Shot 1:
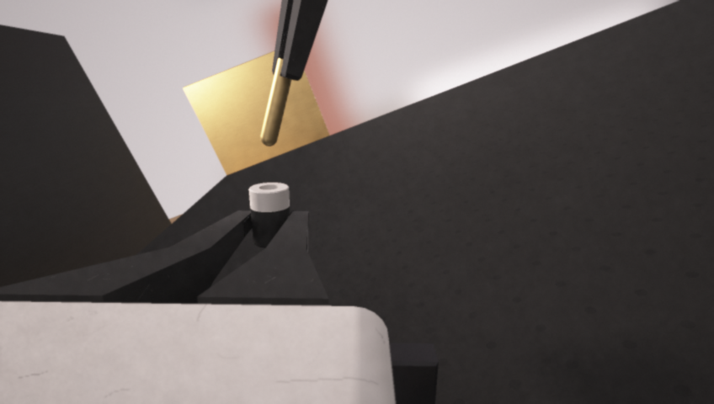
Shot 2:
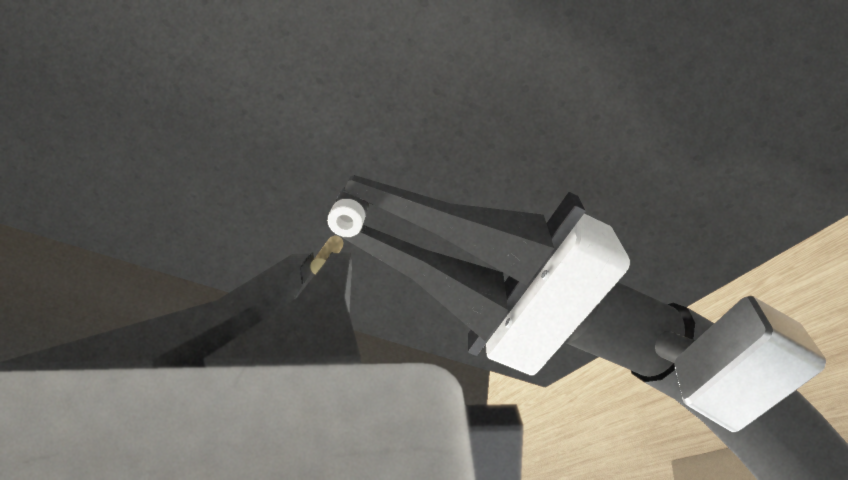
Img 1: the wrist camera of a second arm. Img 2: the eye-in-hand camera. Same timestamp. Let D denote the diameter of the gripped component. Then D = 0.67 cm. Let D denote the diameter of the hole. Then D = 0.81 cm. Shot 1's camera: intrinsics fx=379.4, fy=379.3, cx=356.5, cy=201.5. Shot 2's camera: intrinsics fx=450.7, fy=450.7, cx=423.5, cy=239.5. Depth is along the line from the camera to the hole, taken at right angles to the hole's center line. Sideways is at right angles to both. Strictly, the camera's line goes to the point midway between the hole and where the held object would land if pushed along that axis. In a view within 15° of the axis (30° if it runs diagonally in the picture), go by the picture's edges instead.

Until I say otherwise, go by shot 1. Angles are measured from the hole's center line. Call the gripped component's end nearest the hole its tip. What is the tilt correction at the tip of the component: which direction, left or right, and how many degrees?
Right, 16°
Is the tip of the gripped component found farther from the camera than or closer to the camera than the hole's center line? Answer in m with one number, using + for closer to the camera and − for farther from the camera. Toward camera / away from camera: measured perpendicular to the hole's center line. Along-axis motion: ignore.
-0.0001
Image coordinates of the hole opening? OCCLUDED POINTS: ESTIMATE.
(269, 187)
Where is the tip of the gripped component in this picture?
(267, 145)
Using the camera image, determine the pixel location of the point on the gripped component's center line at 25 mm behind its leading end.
(281, 82)
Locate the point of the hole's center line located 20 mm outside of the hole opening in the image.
(265, 138)
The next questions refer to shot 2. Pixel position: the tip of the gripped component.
(336, 241)
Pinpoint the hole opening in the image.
(344, 222)
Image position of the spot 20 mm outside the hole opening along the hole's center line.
(335, 245)
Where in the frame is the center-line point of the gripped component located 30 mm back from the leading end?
(321, 264)
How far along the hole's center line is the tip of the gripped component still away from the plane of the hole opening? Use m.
0.0170 m
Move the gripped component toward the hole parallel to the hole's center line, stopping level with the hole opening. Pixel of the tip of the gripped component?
(344, 221)
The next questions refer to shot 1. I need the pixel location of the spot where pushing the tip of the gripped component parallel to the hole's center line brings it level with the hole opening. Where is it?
(269, 187)
